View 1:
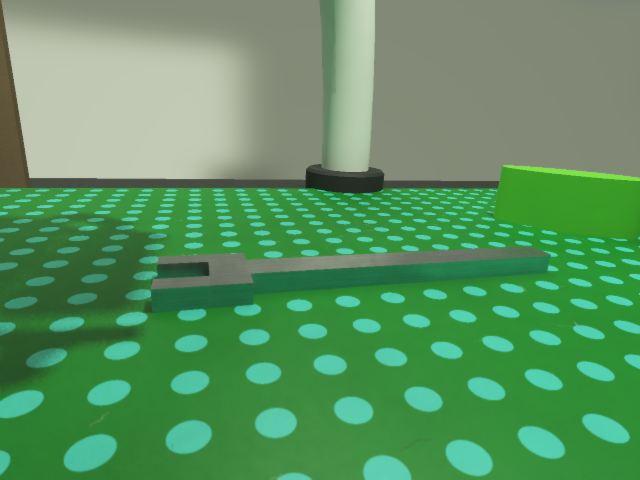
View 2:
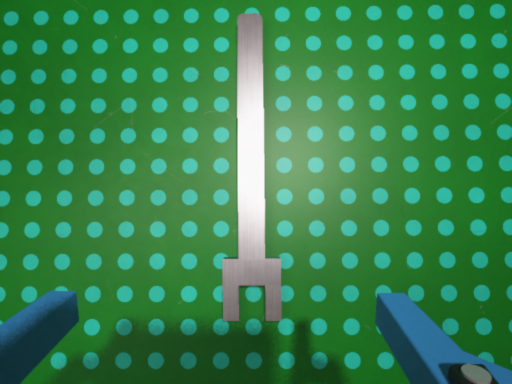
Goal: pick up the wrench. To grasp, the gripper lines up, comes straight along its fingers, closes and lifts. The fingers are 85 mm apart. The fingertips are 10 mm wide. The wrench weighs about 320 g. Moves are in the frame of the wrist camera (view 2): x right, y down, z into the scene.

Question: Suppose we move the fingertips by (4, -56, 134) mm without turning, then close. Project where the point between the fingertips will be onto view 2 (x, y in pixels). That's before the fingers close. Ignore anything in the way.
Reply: (248, 157)

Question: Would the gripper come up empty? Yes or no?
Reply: No

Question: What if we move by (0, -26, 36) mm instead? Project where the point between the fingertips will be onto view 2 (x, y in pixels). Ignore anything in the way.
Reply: (234, 210)

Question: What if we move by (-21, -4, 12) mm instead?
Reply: (162, 281)

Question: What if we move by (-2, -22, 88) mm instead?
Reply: (236, 213)

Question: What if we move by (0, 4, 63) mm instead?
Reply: (237, 270)

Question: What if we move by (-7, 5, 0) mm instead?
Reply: (201, 326)

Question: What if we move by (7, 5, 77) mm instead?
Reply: (252, 266)
